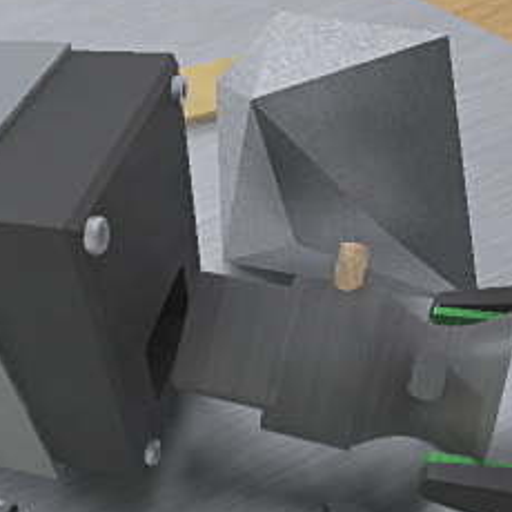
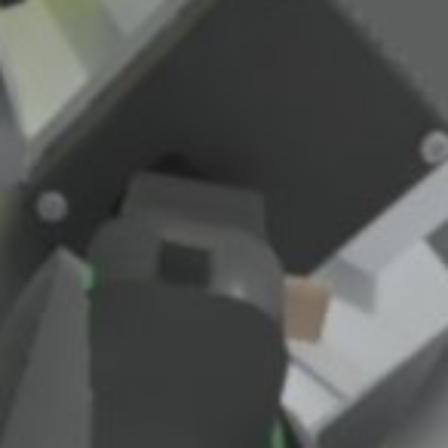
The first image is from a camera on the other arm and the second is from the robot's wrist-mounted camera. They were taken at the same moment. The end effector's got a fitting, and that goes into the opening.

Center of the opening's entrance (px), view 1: [170, 332]
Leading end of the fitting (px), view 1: [193, 332]
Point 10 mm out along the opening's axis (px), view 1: [208, 338]
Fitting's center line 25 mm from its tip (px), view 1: [294, 354]
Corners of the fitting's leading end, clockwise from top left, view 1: [196, 270], [213, 286], [189, 388], [169, 384]
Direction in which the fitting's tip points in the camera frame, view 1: [-0.94, -0.22, 0.27]
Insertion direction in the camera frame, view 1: [-0.95, -0.16, 0.27]
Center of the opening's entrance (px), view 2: [187, 225]
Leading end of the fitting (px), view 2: [192, 222]
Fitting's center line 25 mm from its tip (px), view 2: [184, 271]
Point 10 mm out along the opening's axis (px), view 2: [187, 243]
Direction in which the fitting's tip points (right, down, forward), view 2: [0.08, -0.44, 0.89]
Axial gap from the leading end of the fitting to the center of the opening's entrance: 6.8 mm
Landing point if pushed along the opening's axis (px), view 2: [191, 210]
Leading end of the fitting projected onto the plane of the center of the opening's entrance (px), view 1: [166, 329]

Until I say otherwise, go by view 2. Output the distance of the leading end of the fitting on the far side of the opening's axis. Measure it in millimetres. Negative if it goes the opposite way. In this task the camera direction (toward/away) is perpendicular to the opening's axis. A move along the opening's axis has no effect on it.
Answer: -3.5

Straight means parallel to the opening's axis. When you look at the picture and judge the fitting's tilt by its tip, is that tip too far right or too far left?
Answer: The tip is too far right.

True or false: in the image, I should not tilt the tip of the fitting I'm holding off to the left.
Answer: False

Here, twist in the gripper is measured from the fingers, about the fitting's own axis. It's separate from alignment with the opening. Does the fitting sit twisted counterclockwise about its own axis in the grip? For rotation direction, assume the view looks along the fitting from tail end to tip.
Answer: Yes

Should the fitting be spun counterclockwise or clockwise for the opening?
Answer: Clockwise

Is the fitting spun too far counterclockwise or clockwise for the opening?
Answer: Counterclockwise

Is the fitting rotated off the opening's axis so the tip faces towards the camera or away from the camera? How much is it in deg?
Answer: 0.7 degrees away

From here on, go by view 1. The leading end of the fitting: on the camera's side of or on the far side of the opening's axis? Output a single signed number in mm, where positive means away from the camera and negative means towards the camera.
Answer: -3.6

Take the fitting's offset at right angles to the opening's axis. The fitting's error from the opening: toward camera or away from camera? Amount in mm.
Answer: Toward camera, 3.6 mm.
